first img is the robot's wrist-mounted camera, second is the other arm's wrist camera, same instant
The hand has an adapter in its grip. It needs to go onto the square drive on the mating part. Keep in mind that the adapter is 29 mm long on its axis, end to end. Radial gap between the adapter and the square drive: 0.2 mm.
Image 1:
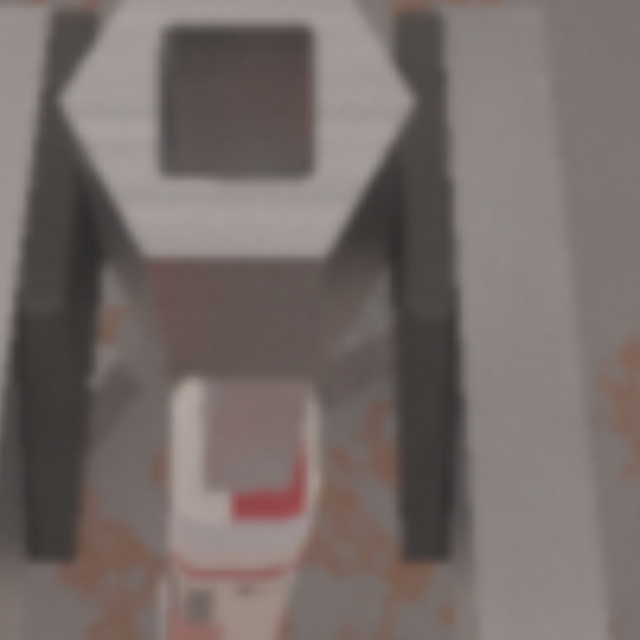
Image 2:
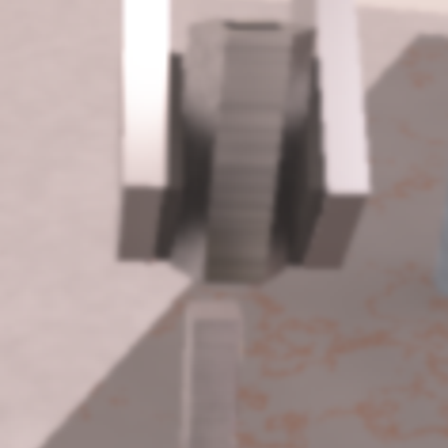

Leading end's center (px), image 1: [248, 251]
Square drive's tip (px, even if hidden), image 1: [277, 215]
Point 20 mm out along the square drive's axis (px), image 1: [292, 109]
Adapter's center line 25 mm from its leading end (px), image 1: [239, 127]
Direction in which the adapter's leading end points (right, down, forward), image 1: [-0.01, 0.44, 0.90]
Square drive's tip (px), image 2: [214, 310]
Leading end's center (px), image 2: [227, 269]
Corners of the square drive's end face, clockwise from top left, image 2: [186, 301], [236, 300], [243, 318], [192, 319]
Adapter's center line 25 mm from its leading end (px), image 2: [248, 65]
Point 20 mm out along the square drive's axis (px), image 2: [224, 151]
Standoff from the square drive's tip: 4 mm
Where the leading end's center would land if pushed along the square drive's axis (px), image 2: [225, 302]
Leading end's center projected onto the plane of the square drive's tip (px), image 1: [246, 271]
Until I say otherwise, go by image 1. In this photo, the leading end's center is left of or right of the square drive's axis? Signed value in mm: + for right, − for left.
-2
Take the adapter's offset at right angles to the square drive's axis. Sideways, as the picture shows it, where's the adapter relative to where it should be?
Too far left
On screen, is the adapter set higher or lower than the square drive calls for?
lower
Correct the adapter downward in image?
No
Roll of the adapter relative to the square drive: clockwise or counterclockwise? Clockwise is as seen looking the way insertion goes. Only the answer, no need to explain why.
Clockwise
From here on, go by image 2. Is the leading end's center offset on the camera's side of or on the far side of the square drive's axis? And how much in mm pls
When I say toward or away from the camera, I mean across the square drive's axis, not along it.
Far side, 3 mm
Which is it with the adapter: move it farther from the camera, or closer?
Move it closer to the camera, 3 mm.
